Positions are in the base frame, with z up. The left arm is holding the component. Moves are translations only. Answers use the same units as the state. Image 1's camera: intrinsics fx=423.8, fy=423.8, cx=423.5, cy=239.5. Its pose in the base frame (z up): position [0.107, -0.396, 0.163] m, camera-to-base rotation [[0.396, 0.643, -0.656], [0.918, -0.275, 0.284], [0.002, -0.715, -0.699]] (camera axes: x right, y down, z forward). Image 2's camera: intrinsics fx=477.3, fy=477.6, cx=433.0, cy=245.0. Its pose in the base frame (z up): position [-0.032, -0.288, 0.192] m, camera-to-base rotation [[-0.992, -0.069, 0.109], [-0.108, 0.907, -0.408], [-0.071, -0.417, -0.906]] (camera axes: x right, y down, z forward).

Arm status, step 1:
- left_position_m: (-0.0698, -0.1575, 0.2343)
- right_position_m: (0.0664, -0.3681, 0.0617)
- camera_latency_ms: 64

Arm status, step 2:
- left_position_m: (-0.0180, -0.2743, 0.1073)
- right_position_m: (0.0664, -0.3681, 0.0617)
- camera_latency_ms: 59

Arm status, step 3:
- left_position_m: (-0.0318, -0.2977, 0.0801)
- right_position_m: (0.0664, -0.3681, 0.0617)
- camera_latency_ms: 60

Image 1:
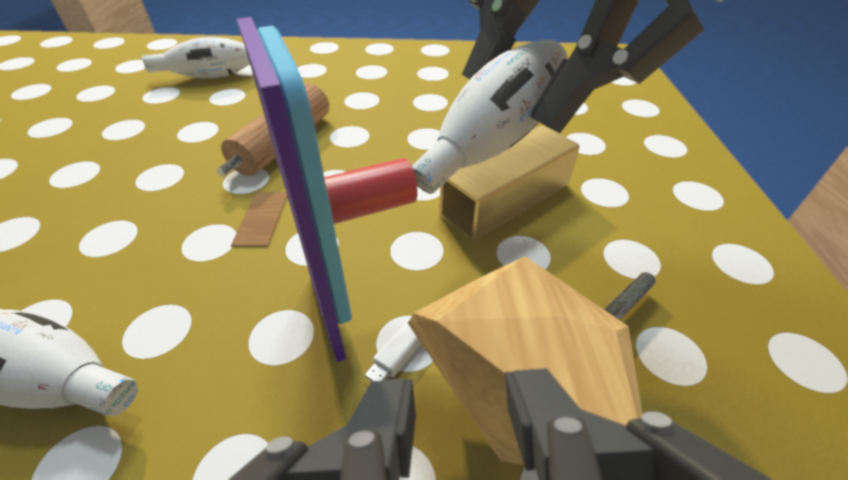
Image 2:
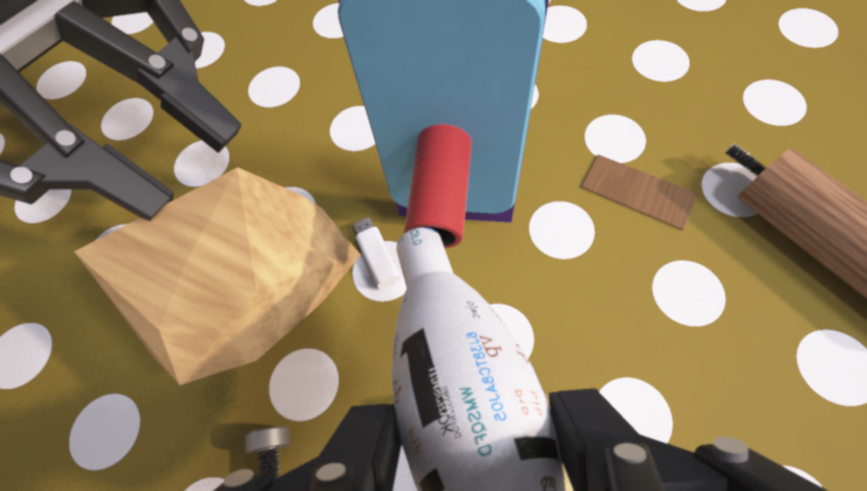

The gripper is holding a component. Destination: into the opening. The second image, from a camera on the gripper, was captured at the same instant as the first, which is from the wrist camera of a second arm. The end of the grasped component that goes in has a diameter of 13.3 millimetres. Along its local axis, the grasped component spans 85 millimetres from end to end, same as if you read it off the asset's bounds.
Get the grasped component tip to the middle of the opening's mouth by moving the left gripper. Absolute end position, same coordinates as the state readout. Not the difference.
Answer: (-0.0358, -0.3008, 0.0788)
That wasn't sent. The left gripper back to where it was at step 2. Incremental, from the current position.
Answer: (0.0138, 0.0234, 0.0272)
